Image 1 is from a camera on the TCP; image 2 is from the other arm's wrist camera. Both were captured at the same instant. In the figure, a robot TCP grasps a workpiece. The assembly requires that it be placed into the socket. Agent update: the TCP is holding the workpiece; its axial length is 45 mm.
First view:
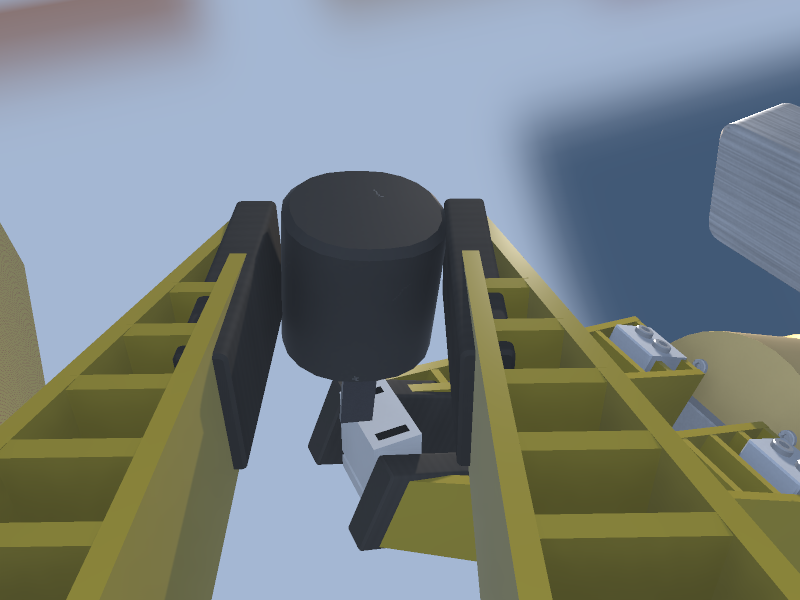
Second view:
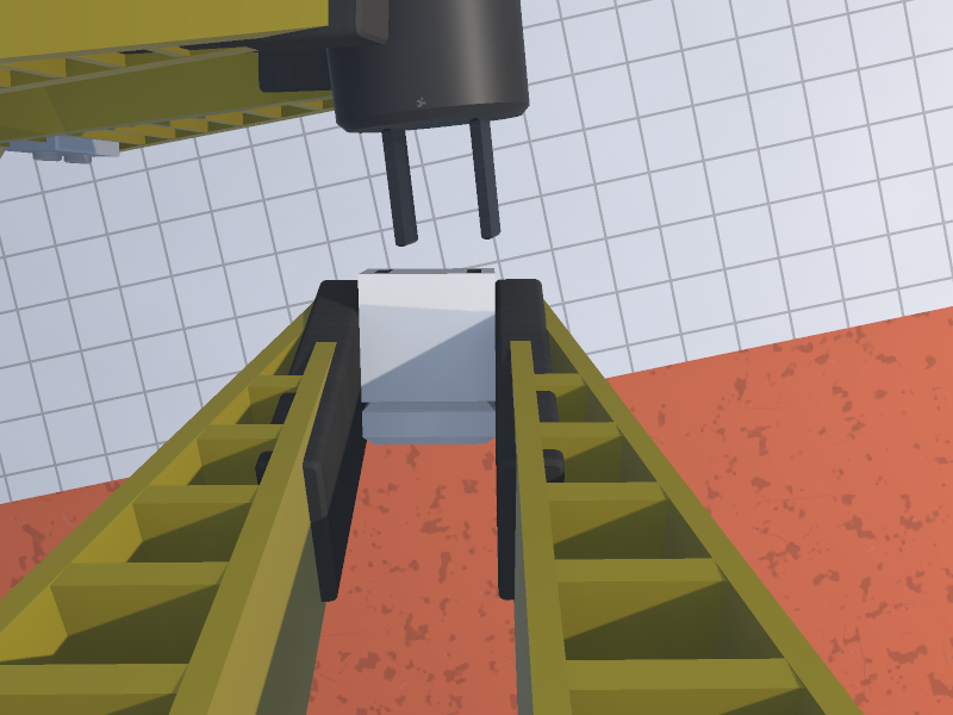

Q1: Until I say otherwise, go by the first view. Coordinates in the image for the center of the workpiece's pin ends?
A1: x=350, y=397
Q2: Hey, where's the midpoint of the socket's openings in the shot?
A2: x=379, y=412
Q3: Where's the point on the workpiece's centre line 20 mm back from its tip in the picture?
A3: x=356, y=322
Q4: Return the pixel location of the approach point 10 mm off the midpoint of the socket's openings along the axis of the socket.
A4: x=379, y=375
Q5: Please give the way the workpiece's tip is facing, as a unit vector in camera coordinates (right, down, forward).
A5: [-0.11, 0.77, 0.62]
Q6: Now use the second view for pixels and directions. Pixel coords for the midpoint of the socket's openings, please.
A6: x=428, y=271
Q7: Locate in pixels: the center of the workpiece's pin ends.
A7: x=449, y=241
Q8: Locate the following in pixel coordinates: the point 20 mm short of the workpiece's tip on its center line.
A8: x=433, y=98
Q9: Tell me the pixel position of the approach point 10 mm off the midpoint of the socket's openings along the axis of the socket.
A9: x=427, y=198
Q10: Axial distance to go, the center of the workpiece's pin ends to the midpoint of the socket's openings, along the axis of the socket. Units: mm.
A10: 4.0 mm
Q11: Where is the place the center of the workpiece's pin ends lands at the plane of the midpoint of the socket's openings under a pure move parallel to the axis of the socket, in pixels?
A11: x=449, y=268
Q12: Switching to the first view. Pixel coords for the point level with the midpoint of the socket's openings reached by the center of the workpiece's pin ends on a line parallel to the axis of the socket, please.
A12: x=351, y=411
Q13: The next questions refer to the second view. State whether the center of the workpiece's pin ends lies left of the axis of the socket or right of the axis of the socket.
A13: Right
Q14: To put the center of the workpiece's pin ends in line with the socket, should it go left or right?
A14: Left
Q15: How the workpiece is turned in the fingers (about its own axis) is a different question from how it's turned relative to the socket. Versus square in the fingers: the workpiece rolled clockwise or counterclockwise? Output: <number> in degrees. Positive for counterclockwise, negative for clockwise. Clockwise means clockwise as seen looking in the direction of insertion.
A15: 12
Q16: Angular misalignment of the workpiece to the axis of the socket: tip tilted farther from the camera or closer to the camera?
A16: Farther
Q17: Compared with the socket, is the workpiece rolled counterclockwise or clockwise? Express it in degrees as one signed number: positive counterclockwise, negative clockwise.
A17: -13
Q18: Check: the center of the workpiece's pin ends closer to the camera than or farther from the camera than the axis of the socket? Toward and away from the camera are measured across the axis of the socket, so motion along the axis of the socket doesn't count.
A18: Farther
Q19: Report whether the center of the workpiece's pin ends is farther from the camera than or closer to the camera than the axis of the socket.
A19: Farther
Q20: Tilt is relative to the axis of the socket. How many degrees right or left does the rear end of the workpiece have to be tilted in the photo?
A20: 6° right.
